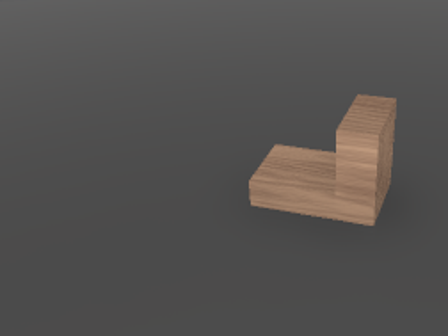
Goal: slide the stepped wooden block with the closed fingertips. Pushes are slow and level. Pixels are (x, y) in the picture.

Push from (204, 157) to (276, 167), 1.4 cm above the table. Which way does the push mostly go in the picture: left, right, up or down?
right

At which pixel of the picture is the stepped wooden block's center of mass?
(339, 168)

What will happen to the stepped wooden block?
It slides along with almost no turn.
